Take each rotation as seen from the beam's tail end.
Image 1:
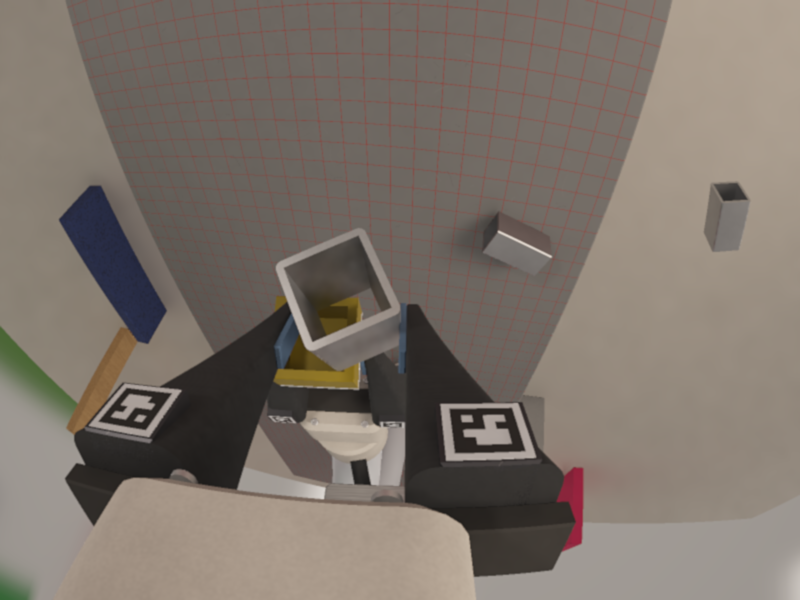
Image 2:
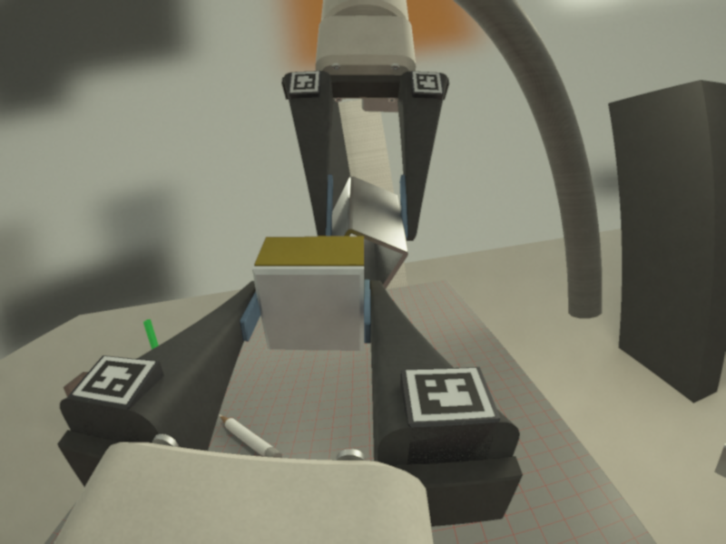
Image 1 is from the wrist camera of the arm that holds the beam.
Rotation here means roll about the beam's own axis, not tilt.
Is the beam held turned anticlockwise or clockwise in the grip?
Anticlockwise

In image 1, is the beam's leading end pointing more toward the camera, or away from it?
Away

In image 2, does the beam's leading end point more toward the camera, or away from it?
Toward

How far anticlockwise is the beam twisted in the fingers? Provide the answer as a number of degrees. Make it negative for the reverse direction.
25
